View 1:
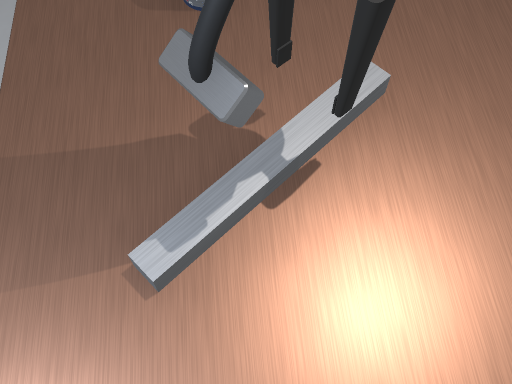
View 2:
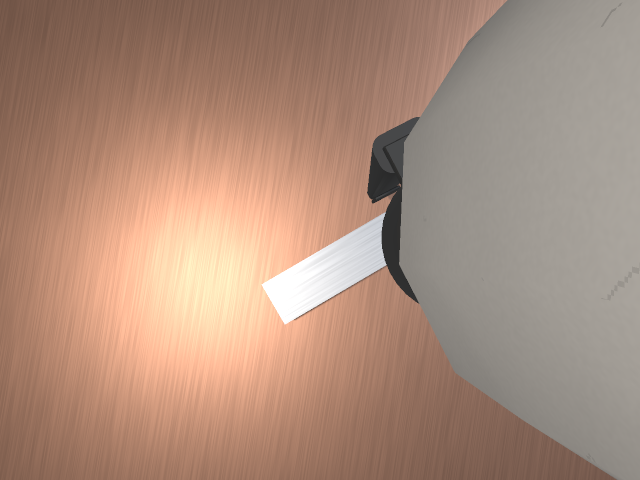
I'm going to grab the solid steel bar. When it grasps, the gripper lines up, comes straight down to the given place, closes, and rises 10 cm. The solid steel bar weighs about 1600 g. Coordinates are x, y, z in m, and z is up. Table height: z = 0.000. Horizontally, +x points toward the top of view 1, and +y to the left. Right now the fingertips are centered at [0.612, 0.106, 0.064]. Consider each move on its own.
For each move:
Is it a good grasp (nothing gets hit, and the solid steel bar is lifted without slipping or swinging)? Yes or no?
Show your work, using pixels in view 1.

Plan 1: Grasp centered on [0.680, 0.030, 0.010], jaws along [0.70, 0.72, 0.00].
Open fingertips: [355, 51] and [406, 85]
Their height above the table: 0.010 m
Way in: clear.
Between the pads: nothing. They close 0.005 m to the side of it.
Answer: No

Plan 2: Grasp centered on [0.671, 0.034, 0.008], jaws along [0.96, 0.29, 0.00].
Open fingertips: [364, 53] and [390, 101]
Their height above the table: 0.008 m
Way in: clear.
The fingers overlap it by 0.017 m from their tips.
They meet a corner or a slope.
That's too steep for friction to hold.
Answer: No
